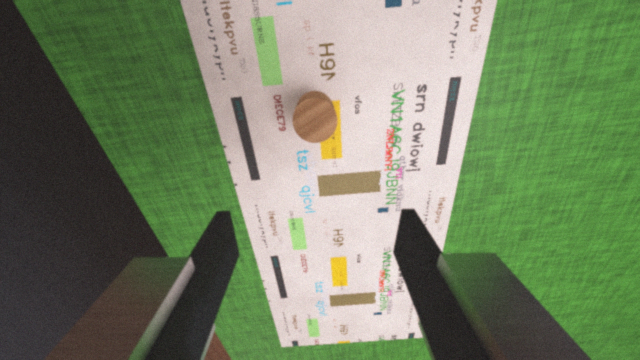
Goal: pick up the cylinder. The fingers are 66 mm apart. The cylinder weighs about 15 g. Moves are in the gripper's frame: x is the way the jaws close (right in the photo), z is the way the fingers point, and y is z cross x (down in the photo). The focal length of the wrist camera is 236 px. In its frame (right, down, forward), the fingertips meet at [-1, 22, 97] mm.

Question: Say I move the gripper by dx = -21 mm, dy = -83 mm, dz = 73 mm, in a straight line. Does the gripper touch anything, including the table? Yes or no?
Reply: No
